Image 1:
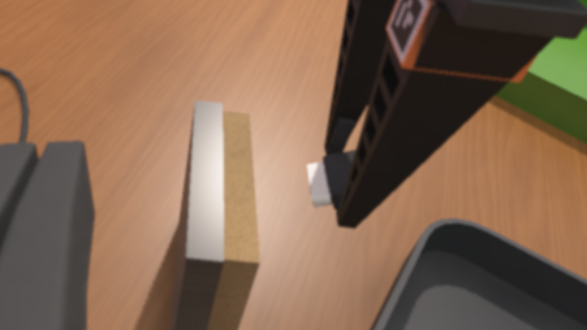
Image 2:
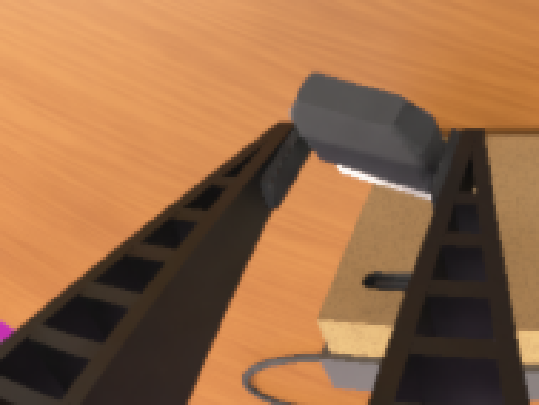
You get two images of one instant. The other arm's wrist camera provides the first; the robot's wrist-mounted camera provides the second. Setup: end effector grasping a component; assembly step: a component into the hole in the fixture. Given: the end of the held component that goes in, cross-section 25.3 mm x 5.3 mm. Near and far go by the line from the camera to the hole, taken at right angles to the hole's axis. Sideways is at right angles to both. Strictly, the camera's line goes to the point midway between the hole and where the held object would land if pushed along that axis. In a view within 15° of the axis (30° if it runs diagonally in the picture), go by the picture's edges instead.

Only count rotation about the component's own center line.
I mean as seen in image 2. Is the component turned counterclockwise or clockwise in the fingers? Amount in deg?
clockwise, 15°
